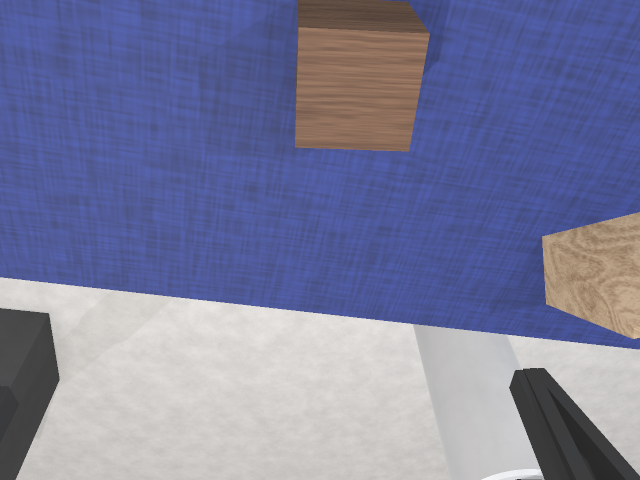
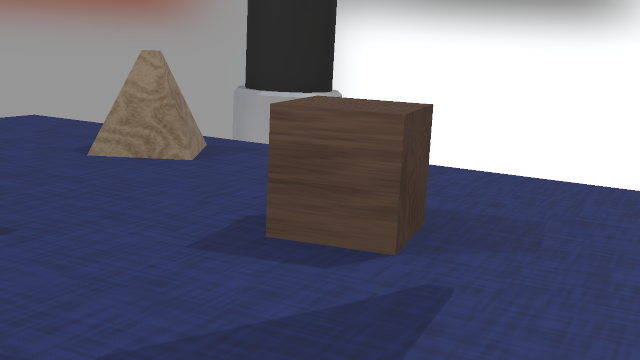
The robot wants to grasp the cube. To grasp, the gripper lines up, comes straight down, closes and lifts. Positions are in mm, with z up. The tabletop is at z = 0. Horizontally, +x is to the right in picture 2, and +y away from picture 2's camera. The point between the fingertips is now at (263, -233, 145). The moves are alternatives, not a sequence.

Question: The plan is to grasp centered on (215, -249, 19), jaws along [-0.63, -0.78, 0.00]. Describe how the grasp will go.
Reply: It's held firmly, and lifts cleanly.

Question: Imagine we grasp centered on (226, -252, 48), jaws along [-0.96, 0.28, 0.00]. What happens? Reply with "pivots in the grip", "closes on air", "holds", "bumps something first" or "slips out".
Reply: closes on air

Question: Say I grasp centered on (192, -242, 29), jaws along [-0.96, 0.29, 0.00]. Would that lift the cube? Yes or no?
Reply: No

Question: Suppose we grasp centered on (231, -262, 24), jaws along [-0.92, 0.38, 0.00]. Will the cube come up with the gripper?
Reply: Yes

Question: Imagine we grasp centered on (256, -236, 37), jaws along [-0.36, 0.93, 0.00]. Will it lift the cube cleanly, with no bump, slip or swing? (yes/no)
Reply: no

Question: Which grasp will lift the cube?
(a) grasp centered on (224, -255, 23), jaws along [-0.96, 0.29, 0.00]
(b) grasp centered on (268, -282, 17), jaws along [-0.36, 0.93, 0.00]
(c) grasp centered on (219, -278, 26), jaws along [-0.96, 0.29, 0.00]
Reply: (a)

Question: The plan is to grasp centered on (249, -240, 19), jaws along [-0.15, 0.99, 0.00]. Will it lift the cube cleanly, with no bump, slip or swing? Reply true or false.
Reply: false

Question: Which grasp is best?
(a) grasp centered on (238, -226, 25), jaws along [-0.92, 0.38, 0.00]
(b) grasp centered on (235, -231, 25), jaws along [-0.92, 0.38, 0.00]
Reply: (b)
